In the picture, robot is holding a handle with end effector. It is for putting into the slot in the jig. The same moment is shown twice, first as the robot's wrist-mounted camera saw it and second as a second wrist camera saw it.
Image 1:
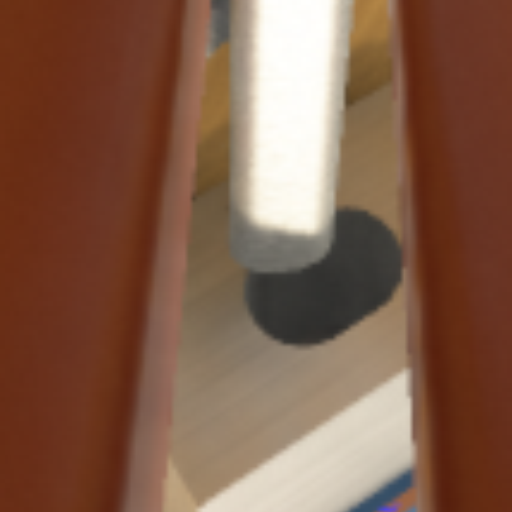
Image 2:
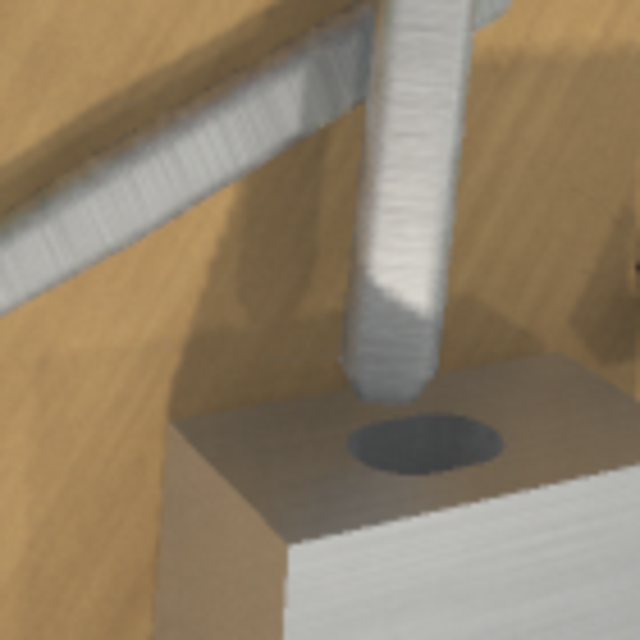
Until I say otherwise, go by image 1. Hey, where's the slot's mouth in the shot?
[324, 275]
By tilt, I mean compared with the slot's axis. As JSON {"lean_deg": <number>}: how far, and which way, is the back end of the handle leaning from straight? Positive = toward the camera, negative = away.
{"lean_deg": -2}
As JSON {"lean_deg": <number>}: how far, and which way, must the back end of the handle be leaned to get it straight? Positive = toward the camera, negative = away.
{"lean_deg": 2}
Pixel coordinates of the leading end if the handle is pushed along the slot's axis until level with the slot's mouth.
[279, 276]
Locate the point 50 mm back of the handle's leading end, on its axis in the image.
[290, 19]
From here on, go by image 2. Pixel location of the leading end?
[385, 397]
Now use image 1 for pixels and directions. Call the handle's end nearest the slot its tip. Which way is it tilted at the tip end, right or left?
left
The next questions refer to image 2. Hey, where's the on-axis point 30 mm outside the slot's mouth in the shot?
[445, 194]
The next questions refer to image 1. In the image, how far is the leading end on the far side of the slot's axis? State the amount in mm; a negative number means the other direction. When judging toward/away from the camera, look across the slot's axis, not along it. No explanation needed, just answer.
-0.1
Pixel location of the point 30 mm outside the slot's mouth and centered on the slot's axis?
[327, 154]
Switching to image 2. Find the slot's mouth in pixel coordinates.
[425, 442]
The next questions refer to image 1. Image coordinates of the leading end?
[279, 257]
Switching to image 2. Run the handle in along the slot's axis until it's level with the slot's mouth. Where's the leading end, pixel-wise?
[381, 439]
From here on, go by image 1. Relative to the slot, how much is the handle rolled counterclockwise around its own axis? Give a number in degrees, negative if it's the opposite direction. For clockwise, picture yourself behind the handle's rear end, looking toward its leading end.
-27
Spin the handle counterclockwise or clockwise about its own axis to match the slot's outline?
counterclockwise
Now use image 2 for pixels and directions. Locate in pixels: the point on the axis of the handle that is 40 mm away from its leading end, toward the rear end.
[420, 62]
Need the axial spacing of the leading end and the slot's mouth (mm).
5.2 mm
